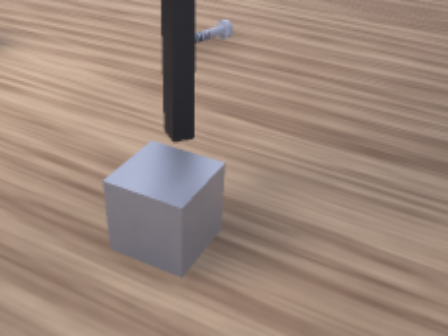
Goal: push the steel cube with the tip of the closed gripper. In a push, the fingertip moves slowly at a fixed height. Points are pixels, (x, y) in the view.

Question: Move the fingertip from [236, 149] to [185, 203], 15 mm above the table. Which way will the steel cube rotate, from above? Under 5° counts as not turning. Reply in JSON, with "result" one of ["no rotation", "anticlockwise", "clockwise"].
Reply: {"result": "clockwise"}
